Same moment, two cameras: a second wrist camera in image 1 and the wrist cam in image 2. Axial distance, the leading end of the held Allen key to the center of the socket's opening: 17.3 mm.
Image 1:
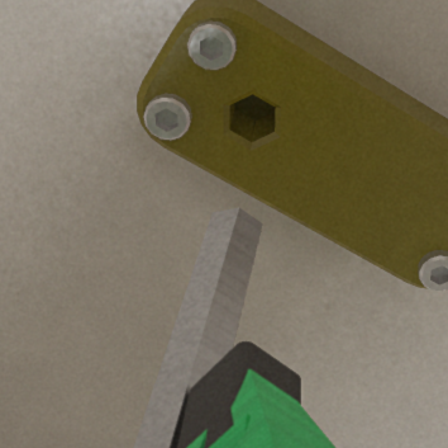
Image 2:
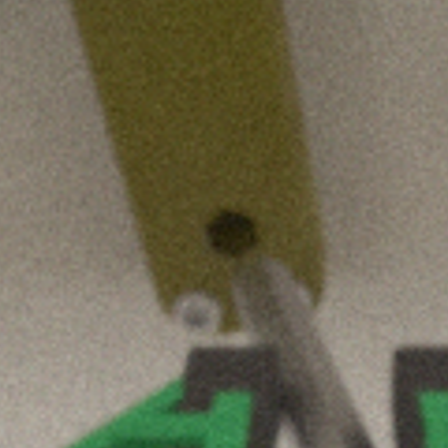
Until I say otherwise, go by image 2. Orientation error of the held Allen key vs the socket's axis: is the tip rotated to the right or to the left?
left

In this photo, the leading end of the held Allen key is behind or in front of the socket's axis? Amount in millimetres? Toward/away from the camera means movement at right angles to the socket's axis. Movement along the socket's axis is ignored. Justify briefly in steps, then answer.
Image 2: tip at (259, 281), socket at (231, 236)
Image 1: tip at (236, 225), socket at (251, 120)
Let g be the gap along the axis, d the offset away from image 2's camera, and s the offset to the right in image 2
s ≈ 4.1 mm
In image 2 it looks 4.3 mm out along the axis: 0.48 g + 0.88 d - 0.03 s = 4.3
In image 1 it looks 12.5 mm out along the axis: 0.41 g - 0.59 d + 0.7 s = 12.5
Solving: g = 17.2 mm, d = -4.4 mm
Answer: in front, 4.4 mm

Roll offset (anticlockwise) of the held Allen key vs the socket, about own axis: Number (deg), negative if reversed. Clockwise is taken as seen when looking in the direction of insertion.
-9

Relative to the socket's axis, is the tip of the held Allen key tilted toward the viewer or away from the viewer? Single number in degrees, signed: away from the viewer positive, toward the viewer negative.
6

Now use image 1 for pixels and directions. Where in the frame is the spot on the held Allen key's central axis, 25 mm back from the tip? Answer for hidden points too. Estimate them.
(177, 429)

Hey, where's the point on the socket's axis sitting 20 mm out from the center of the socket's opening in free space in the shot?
(237, 193)

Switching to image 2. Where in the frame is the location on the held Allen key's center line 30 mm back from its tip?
(324, 433)

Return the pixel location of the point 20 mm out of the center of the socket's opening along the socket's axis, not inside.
(216, 321)

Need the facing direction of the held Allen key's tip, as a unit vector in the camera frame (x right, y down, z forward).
[-0.25, -0.48, 0.84]

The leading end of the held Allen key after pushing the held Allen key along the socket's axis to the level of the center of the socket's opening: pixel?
(268, 212)

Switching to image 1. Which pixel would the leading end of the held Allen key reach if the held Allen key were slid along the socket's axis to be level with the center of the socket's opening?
(248, 159)

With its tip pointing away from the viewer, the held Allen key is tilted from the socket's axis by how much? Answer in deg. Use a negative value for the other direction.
-14

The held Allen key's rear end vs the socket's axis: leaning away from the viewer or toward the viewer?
away
